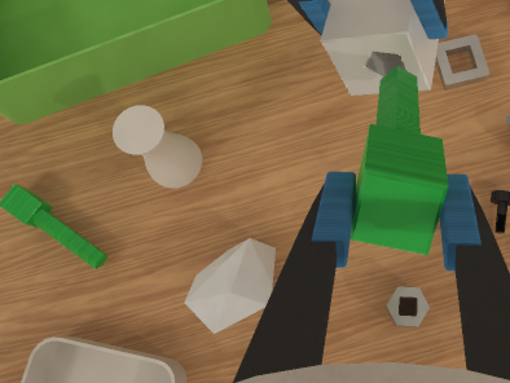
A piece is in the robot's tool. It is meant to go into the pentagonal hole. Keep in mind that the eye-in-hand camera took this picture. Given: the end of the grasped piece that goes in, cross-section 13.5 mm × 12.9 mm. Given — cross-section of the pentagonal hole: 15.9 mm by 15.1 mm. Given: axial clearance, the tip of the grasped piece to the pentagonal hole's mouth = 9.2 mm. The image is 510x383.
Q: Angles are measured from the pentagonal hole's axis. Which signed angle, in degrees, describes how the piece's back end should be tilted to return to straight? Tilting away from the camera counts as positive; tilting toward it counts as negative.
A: +33°

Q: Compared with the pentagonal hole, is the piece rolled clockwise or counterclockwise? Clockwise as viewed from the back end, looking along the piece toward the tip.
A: clockwise

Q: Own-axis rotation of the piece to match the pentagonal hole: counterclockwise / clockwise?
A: counterclockwise

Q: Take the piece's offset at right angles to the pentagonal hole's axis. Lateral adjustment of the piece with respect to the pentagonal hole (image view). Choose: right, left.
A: Left

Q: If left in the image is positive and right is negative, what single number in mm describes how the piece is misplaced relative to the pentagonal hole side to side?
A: -6.2 mm

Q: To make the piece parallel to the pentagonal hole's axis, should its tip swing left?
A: no

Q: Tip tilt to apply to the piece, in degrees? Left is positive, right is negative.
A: -3°

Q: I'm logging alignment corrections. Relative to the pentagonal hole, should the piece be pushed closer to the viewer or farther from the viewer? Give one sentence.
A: It should be pushed farther from the viewer.

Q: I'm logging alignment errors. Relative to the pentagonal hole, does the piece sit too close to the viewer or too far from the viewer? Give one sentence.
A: It sits too close to the viewer.
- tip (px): x=399, y=84
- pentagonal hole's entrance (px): x=385, y=65
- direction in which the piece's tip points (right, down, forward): [0.06, -0.41, 0.91]
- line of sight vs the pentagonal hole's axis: 51 degrees
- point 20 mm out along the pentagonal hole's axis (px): x=376, y=107
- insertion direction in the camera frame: [0.18, -0.83, 0.54]
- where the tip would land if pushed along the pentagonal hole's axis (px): x=402, y=64
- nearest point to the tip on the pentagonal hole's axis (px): x=381, y=84
